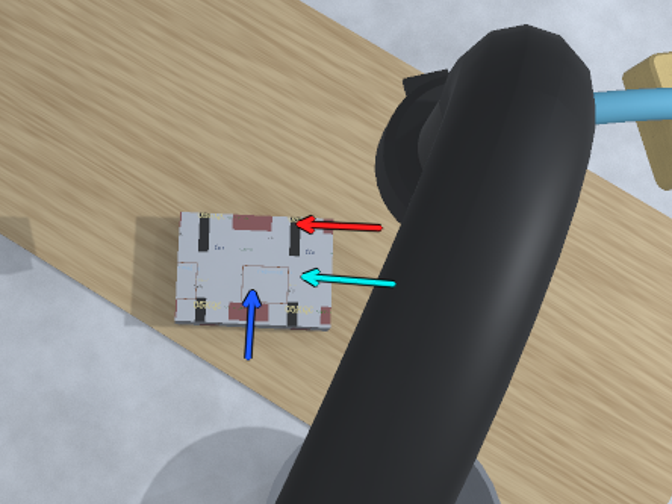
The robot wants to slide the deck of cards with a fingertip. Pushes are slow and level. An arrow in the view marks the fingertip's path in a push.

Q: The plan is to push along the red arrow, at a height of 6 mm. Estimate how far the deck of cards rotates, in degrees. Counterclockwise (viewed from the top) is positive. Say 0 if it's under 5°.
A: 16
